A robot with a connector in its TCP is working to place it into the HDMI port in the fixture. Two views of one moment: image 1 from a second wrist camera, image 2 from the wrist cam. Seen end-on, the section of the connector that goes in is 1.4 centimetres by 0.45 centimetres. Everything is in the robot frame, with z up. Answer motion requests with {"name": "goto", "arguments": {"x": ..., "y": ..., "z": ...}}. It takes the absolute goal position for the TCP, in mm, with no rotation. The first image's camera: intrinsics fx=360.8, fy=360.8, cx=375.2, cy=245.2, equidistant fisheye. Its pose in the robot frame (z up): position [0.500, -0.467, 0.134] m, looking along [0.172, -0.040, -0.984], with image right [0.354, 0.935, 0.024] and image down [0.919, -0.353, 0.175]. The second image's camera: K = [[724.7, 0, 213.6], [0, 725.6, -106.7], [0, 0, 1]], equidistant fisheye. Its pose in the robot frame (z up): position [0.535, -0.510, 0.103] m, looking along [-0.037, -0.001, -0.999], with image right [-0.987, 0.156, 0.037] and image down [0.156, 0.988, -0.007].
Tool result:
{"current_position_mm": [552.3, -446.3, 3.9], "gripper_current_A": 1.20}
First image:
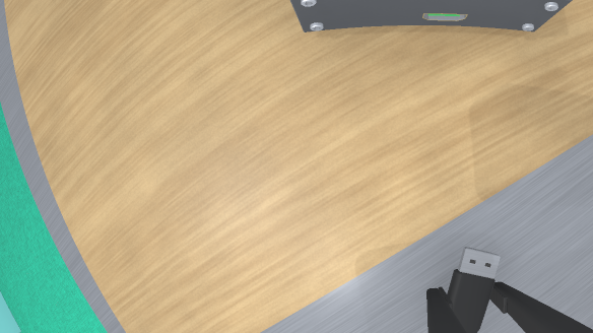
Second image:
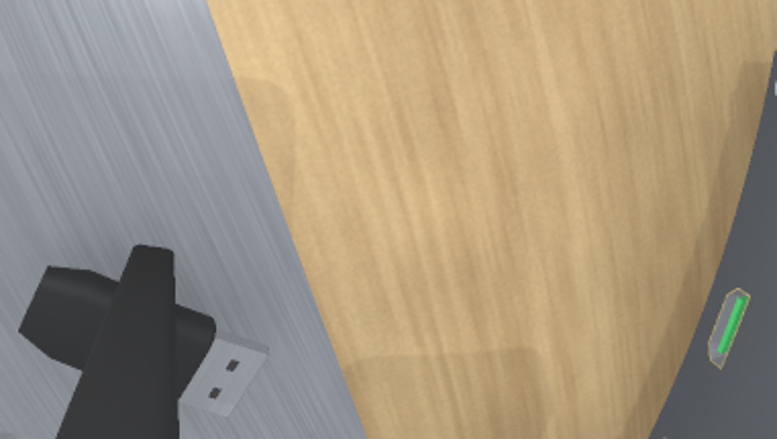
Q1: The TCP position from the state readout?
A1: [552.3, -446.3, 3.9]
